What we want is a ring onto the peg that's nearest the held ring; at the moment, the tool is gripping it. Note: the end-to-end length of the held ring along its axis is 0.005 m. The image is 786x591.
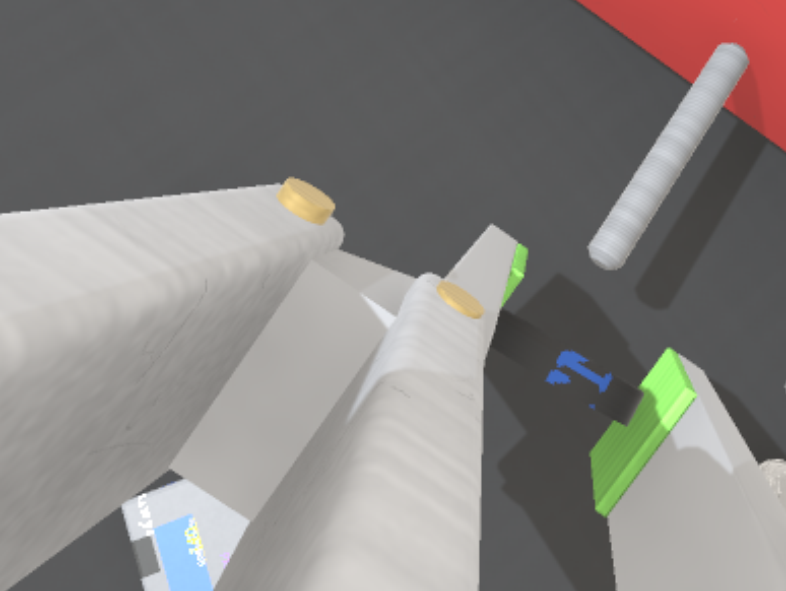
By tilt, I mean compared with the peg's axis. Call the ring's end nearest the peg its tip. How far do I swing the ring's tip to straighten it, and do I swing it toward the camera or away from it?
4°, away from the camera
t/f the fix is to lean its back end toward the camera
true
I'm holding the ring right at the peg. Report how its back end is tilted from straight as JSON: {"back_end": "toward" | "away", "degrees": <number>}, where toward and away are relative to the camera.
{"back_end": "away", "degrees": 4}
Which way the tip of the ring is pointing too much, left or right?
It points too much to the left.
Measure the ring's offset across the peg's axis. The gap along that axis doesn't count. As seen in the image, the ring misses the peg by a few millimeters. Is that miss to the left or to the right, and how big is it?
To the right, 2.6 mm
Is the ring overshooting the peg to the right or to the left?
right
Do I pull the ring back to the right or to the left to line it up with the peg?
left
